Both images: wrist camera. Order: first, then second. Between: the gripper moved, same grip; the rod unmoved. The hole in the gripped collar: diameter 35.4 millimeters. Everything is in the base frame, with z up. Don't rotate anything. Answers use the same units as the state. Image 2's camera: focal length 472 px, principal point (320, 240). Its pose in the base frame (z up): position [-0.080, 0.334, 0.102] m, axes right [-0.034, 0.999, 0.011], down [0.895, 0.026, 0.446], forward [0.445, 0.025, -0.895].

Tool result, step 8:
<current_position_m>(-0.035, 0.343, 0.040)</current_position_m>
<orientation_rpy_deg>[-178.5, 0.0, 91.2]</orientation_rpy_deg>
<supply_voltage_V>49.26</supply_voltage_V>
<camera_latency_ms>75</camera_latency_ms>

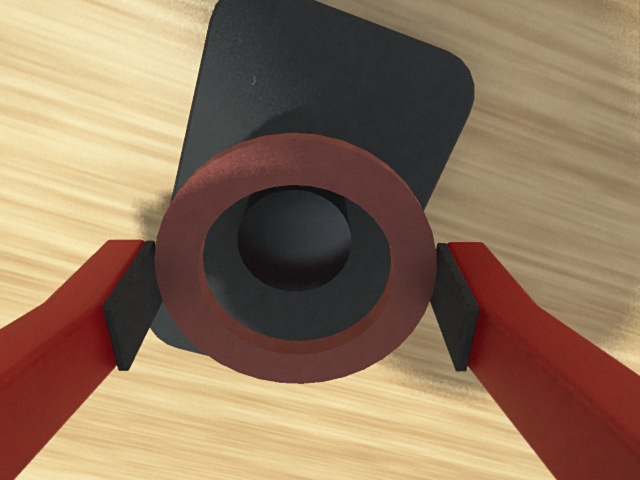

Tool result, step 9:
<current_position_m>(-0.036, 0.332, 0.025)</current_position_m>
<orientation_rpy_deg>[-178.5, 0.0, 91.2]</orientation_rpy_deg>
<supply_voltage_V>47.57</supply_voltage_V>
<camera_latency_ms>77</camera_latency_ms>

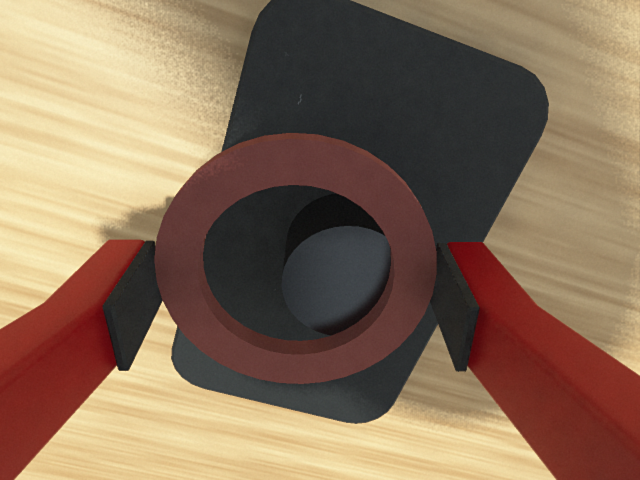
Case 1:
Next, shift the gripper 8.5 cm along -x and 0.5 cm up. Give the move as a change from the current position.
(-0.085, 0.000, 0.005)
